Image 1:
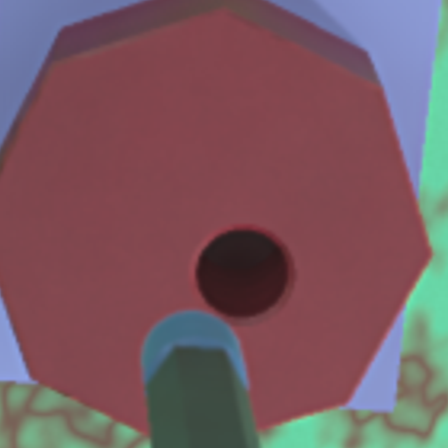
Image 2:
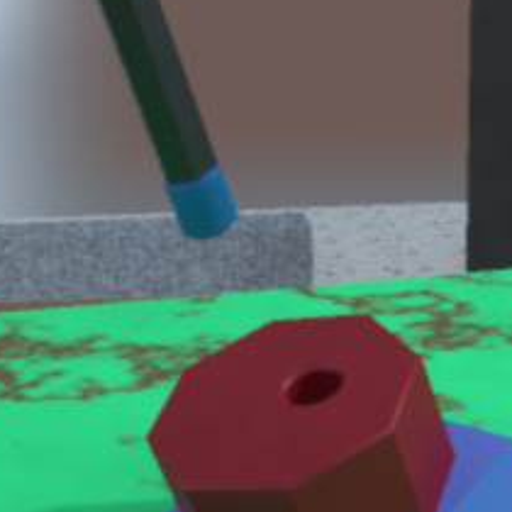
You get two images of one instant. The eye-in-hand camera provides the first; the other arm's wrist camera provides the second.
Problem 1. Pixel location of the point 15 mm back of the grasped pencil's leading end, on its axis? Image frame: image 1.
(198, 402)
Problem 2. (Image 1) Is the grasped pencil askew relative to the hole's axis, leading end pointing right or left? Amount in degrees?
2 deg left
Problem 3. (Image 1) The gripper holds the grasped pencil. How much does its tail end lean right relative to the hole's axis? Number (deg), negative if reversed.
2
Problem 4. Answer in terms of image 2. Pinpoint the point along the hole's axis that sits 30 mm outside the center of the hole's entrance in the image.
(259, 248)
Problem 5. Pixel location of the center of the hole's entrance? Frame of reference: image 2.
(312, 384)
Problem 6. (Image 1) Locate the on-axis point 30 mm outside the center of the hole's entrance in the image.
(249, 352)
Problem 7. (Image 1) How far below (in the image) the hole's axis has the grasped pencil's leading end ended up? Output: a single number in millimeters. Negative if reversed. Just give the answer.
-2
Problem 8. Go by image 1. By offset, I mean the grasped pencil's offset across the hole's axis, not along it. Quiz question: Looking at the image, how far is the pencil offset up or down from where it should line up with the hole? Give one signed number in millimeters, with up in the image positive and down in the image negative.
+2 mm
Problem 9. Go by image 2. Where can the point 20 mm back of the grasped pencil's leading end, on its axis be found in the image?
(172, 121)
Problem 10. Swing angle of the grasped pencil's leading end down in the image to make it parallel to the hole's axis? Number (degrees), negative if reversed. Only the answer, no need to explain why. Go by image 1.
0
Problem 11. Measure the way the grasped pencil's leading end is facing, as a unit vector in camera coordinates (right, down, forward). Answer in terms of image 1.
[0.00, -0.29, 0.96]
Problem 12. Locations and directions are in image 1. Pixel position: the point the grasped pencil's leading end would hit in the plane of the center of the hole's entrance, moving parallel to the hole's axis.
(188, 256)
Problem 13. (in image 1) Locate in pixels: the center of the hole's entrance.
(242, 275)
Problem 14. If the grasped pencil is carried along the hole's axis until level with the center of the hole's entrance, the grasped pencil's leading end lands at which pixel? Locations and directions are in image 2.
(283, 403)
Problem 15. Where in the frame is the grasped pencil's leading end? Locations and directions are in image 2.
(211, 227)
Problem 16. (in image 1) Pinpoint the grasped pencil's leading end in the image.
(190, 355)
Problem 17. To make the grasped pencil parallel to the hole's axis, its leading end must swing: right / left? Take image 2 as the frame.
Right
